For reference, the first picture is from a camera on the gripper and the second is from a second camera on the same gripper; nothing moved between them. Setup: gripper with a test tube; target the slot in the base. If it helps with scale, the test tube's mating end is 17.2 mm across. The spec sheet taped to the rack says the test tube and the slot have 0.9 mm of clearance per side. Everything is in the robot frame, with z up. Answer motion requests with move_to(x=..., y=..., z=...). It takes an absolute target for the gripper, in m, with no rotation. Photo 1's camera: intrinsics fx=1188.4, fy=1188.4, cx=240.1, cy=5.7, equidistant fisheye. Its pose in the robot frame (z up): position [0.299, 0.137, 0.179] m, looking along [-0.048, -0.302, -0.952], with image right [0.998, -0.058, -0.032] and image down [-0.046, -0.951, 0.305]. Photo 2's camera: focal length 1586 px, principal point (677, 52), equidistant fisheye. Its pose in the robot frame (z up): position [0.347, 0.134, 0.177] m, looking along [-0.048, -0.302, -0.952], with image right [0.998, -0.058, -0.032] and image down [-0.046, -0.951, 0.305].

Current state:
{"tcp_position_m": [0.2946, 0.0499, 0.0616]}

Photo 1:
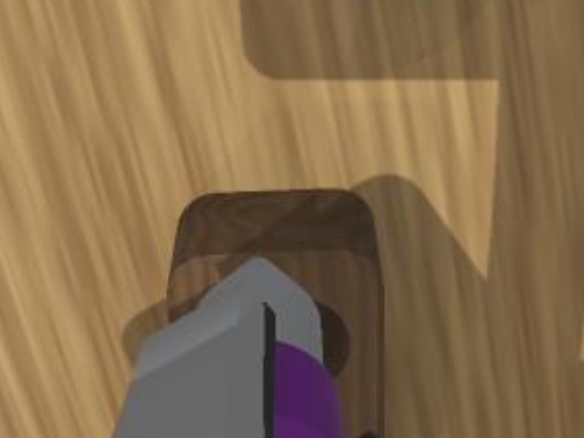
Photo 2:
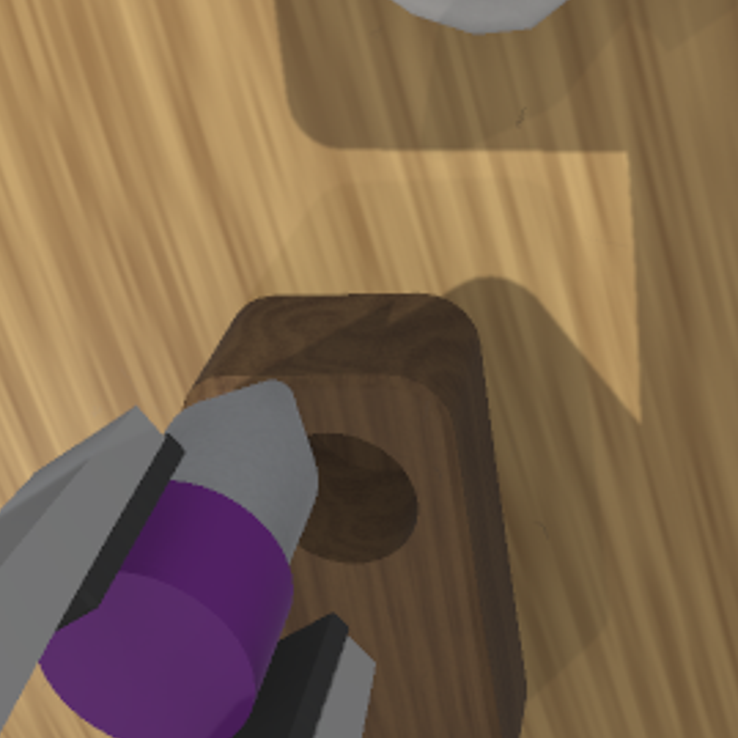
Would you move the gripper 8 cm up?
move_to(x=0.2946, y=0.0499, z=0.1416)
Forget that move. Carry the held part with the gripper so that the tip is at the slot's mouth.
move_to(x=0.2985, y=0.0329, z=0.0570)
